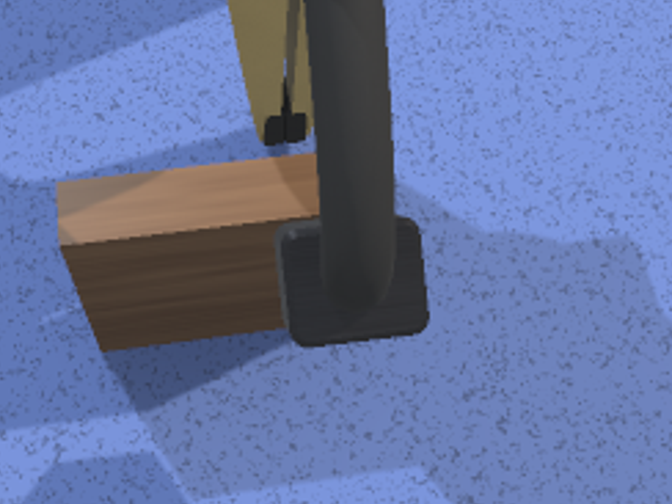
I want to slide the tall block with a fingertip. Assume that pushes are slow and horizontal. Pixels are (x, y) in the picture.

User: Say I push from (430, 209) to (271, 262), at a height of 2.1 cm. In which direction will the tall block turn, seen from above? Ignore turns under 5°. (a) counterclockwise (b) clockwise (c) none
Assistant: c
